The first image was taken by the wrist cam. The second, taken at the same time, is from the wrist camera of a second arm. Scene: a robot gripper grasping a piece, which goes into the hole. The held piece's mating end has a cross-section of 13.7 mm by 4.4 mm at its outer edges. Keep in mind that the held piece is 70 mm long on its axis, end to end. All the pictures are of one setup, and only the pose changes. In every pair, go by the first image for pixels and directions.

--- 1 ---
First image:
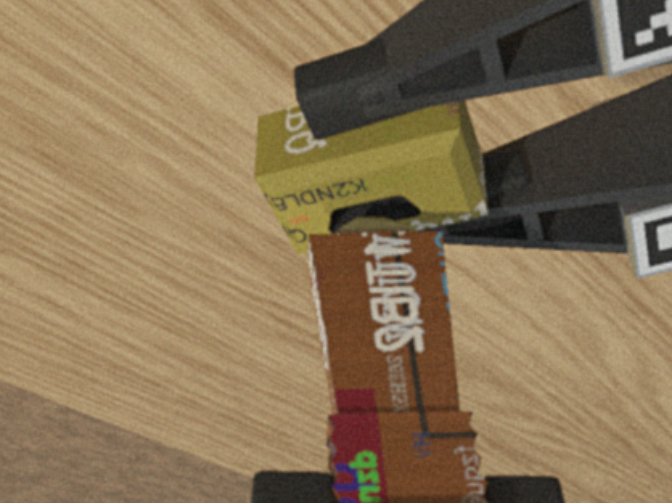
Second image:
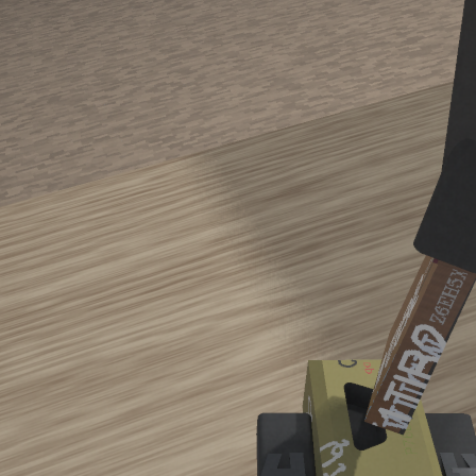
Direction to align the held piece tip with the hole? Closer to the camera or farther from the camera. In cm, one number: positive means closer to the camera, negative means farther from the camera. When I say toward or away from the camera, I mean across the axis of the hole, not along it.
-0.30
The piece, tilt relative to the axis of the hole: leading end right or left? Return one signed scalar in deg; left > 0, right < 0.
4
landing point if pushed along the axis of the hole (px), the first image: [370, 201]

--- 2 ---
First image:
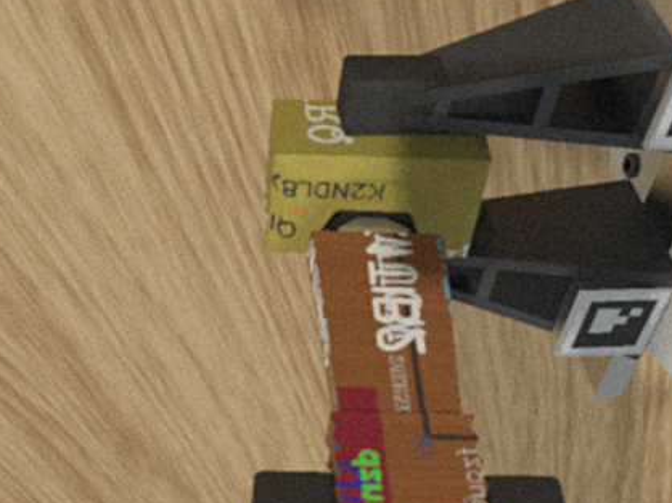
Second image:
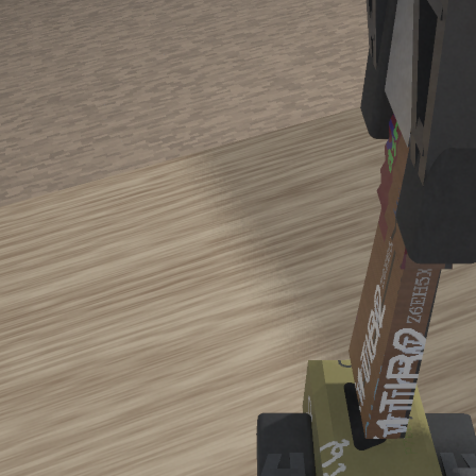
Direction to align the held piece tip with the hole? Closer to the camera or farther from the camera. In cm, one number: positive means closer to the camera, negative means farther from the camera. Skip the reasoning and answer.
-0.08
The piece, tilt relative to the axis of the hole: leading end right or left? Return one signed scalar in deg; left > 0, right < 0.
0
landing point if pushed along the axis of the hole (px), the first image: [371, 221]

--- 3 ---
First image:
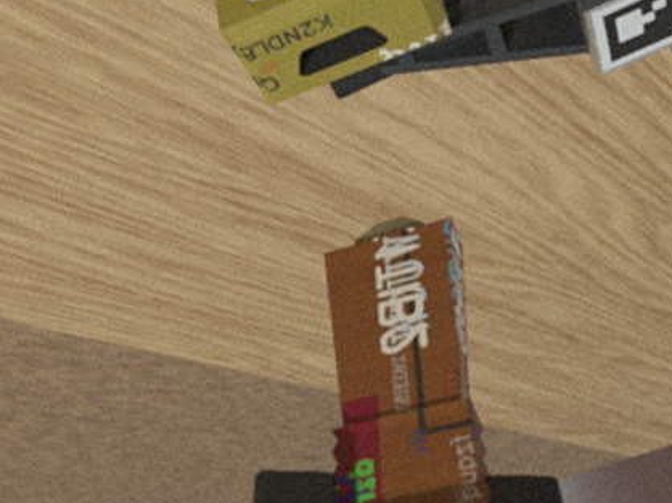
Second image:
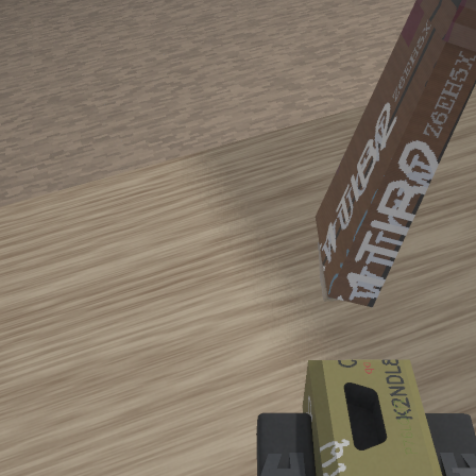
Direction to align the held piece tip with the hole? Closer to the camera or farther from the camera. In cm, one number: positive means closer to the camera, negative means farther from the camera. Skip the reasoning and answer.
0.96
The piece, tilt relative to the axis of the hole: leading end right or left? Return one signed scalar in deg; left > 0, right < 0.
-5
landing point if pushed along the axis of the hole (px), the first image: [360, 85]

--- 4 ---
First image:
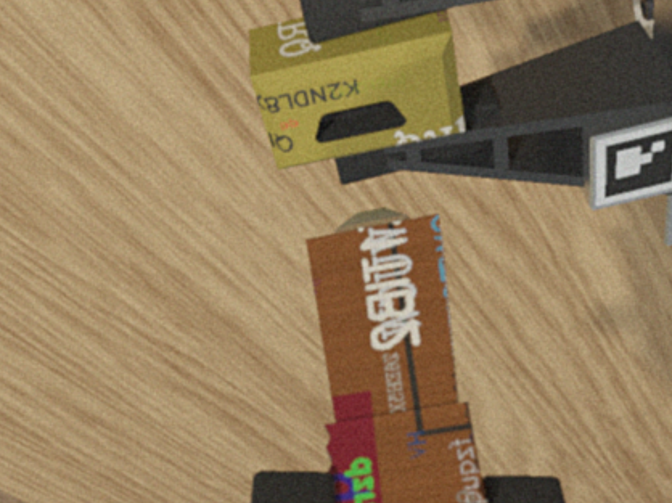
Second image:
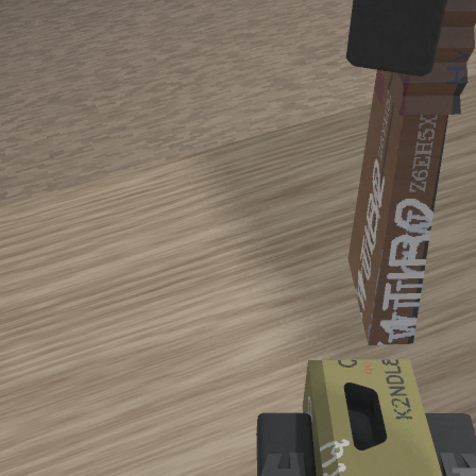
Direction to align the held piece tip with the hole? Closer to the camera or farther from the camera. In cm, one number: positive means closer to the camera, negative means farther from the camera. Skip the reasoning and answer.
0.17
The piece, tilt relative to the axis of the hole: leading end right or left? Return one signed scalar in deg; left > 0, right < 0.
0
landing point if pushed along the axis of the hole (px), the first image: [359, 129]

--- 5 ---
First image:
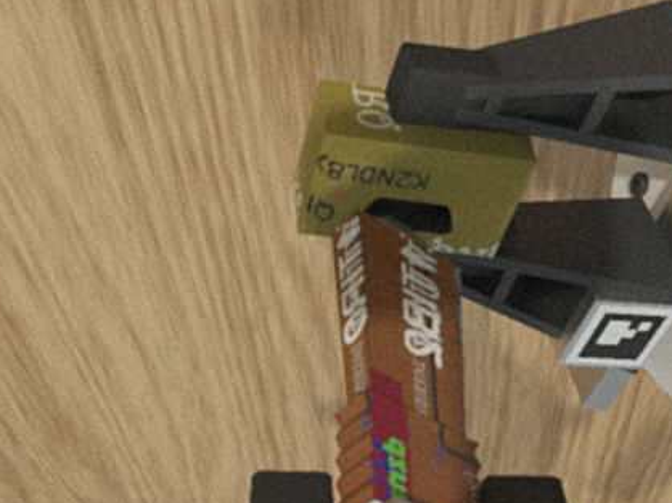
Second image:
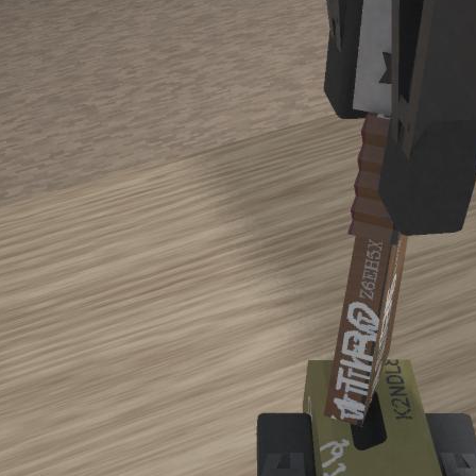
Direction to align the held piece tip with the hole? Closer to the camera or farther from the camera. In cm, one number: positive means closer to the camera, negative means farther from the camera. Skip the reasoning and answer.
0.10
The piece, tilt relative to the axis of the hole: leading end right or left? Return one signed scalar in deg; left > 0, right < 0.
-4
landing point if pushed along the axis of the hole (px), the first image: [394, 223]
